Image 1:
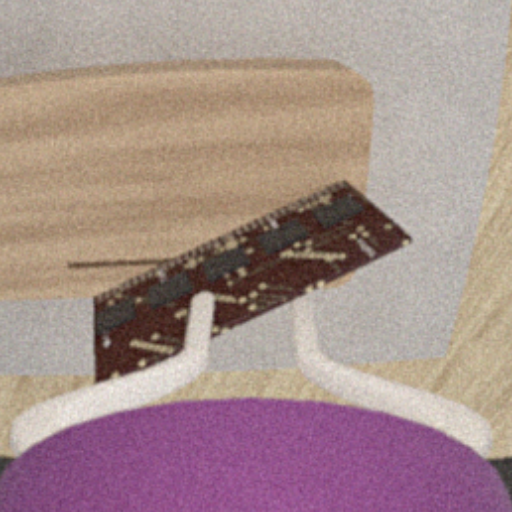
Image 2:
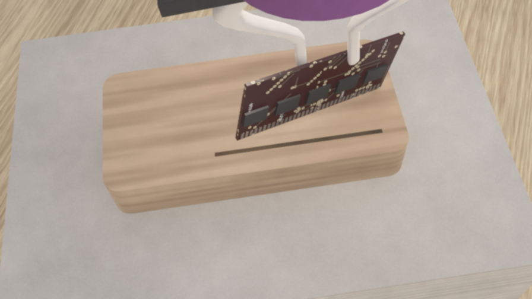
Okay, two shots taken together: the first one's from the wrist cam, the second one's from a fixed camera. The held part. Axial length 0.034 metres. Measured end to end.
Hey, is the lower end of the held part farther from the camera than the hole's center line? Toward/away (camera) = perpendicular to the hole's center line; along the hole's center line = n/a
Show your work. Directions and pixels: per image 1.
Image 1: leading end at (219, 238), hole at (194, 260)
Image 2: leading end at (311, 111), hole at (298, 142)
Let g be the gap along the axis, d the offset away from image 1's camera, and s the offset to the right in image 1
s ≈ 6.4 mm
In image 1 it looks -5.6 mm out along the axis: 0.49 g + 0.87 d - 0.04 s = -5.6
In image 2 it looks 12.7 mm out along the axis: 0.53 g - 0.84 d + 0.1 s = 12.7
Solving: g = 6.9 mm, d = -10.0 mm
Final answer: no
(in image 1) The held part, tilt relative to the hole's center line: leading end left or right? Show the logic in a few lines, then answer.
Leading end at (219, 238)
30 mm back along its center line: (250, 304)
If it were straight, that would be at (222, 308)
The difference has a component of 28.2 px right
At about 5.03 px/mm, that's 28.2 / 5.03 = 5.6 mm
Its back end leans asin(5.6 / 30) = 11° that way, so its leading end points left
Final answer: left
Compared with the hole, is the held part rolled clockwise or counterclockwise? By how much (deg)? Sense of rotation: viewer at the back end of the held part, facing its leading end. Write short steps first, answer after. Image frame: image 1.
Across its leading end, its midline runs from (99, 296) to (339, 183)
Matched to the hole, that would run from (83, 256) to (343, 224)
So it's rolled about 21° counterclockwise
Final answer: counterclockwise, 21°
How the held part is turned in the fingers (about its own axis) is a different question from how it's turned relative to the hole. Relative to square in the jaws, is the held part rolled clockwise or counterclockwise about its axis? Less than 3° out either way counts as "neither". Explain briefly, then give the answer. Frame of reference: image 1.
Across its leading end, its midline runs from (99, 296) to (339, 183)
Square in the fingers, that would run from (83, 256) to (343, 224)
So it's rolled about 21° counterclockwise
Final answer: counterclockwise
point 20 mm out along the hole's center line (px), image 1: (192, 302)
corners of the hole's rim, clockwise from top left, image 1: (70, 262), (320, 252), (319, 259), (71, 268)
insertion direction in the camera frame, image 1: [-0.06, -0.53, 0.85]
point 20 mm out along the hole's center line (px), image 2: (298, 115)
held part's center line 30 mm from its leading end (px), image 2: (327, 64)
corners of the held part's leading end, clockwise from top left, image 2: (238, 136), (375, 86), (377, 89), (240, 139)
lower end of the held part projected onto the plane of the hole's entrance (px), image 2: (310, 121)
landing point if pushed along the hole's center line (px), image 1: (218, 226)
